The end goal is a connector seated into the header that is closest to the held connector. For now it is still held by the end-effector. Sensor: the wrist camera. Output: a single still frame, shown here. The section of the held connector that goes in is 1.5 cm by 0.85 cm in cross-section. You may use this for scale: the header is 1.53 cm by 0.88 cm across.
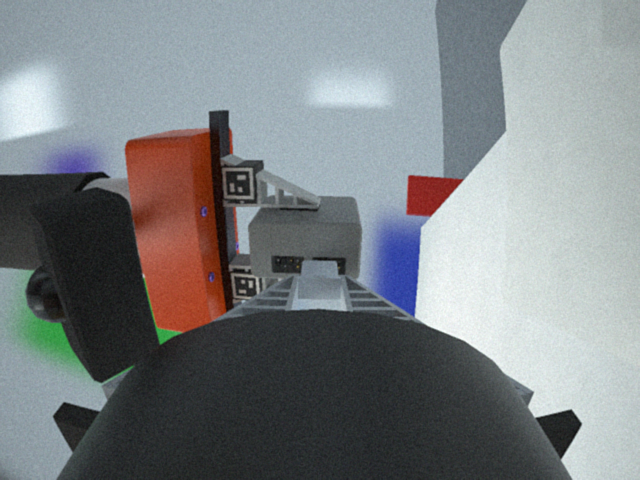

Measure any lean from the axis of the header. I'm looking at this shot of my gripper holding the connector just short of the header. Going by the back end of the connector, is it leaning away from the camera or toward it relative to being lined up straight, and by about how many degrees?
Toward the camera, 7°
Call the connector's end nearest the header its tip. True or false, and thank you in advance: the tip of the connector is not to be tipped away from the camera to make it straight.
True
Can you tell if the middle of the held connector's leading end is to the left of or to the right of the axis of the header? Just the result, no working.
left
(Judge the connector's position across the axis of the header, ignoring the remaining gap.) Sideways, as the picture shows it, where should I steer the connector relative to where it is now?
Further right
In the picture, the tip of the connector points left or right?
left
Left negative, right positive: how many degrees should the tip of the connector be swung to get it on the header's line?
2°
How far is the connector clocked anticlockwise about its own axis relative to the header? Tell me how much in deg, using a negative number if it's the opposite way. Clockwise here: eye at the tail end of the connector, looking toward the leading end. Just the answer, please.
0
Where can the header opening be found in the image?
(329, 266)
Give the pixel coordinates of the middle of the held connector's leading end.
(319, 269)
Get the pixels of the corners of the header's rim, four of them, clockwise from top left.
(312, 256), (346, 257), (345, 275), (312, 274)
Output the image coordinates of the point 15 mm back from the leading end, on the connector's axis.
(319, 282)
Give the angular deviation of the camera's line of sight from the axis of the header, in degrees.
26 degrees
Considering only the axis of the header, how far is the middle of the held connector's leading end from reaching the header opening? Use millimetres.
2.9 mm
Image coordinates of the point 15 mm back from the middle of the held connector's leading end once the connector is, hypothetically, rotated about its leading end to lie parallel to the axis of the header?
(317, 286)
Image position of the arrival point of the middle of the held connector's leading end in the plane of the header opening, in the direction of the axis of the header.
(319, 266)
